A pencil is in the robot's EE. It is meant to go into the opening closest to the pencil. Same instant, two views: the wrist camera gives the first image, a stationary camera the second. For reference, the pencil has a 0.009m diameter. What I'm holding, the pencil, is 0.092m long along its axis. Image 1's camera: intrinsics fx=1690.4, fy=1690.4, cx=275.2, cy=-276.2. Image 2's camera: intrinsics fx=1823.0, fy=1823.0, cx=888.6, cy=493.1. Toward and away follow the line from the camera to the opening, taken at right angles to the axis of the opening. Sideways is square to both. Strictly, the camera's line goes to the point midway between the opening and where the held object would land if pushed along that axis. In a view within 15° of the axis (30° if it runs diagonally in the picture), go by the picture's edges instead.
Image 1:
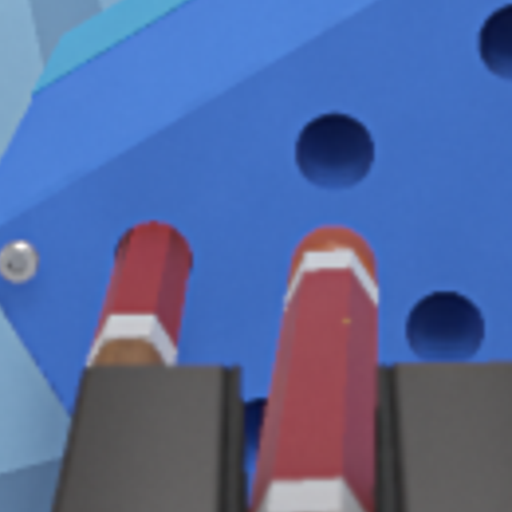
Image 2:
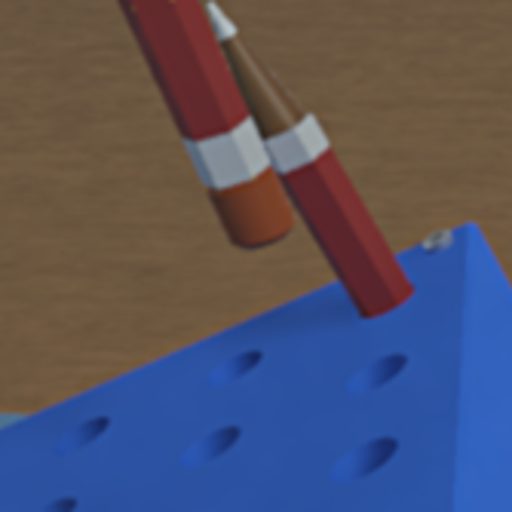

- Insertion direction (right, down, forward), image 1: [0.01, -0.07, 1.00]

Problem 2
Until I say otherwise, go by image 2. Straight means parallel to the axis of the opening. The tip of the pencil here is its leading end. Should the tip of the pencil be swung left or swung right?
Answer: It should be swung right.

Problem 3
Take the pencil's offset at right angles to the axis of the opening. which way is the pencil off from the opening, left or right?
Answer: left

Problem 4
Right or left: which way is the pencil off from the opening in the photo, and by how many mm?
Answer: Left, 2.8 mm
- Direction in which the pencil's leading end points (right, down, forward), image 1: [0.06, 0.06, 1.00]
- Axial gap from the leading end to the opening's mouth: 22.5 mm

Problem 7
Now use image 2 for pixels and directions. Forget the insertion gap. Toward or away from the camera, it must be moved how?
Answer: Toward the camera

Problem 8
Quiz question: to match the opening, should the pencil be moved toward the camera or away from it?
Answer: Toward it

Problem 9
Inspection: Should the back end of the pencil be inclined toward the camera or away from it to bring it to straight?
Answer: The back end should be inclined 4° away from the camera.

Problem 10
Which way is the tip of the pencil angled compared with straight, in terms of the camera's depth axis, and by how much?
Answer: Away from the camera, 4°
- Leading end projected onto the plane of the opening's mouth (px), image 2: (352, 375)
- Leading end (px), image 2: (265, 236)
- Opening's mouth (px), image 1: (334, 151)
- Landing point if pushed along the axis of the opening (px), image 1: (329, 192)
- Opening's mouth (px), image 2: (376, 374)
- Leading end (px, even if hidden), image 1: (333, 267)
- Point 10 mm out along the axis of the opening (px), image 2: (338, 313)
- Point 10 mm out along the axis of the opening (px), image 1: (336, 181)
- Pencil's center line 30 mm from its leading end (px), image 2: (167, 20)
